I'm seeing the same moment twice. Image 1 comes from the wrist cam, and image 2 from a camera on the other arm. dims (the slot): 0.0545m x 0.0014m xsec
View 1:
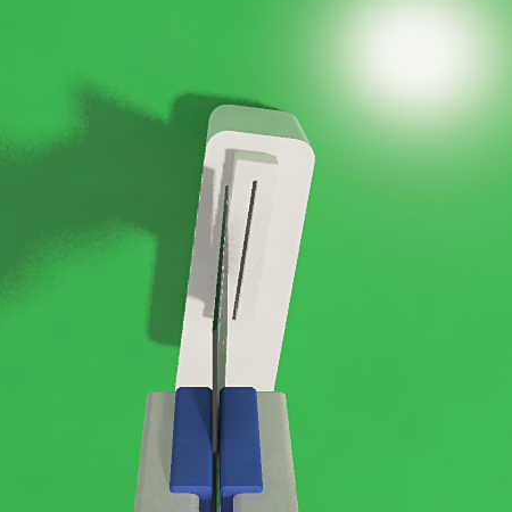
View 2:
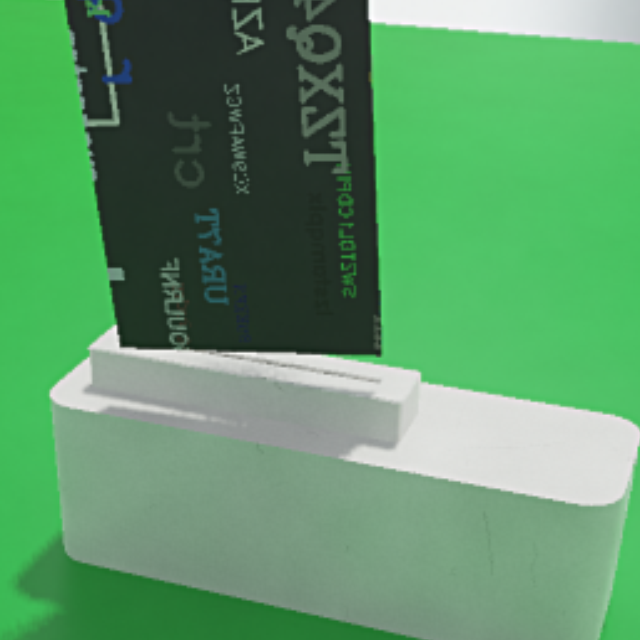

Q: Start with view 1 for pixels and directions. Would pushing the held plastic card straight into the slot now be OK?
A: No. Swing the held plastic card's tail end 5 deg away from the viewer, pivoting on its tip. Roll it 7 deg clockwise, as seen from its tail end. Move the held plastic card 0.6 cm to the right. Then slide it straight in.
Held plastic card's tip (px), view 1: (226,261)
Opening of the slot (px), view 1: (244,253)
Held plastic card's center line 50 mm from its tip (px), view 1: (221,348)
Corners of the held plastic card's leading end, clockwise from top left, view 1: (225,189), (228,189), (227,330), (224,330)
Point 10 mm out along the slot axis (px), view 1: (245,268)
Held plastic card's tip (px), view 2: (248,352)
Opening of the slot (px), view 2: (252,359)
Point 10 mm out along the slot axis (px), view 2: (252,313)
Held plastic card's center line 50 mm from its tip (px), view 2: (222,96)
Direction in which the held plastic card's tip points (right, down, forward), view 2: [0.07, 0.83, 0.56]
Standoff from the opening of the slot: 0.4 cm
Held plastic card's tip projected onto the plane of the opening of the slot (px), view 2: (248,372)
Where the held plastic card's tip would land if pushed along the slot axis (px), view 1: (226,254)
